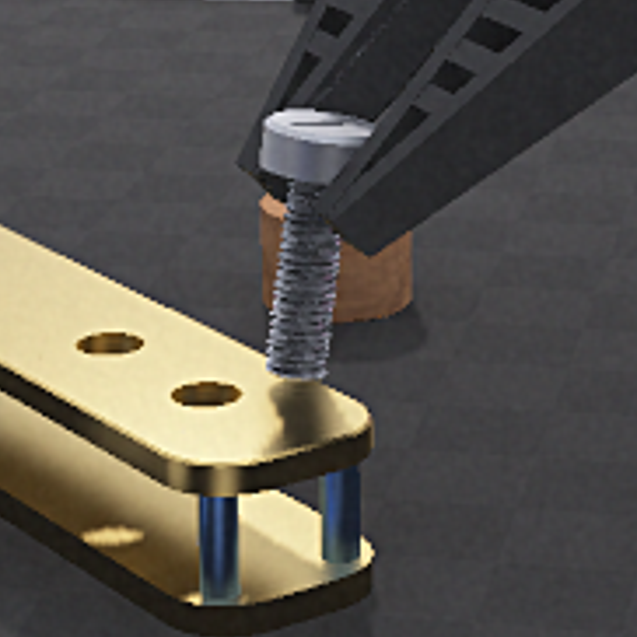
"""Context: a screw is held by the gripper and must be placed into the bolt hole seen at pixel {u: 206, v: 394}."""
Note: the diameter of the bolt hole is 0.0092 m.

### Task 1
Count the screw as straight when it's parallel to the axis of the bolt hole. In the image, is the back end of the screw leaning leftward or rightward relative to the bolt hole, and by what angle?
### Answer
Rightward, 7.7°
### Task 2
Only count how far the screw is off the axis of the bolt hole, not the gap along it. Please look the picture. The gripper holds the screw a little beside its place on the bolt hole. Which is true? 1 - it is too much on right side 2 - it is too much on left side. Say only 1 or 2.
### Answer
1
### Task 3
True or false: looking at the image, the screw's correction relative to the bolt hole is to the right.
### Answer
False
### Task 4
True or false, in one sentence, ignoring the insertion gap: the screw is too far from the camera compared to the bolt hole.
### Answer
True, it is too far from the camera.
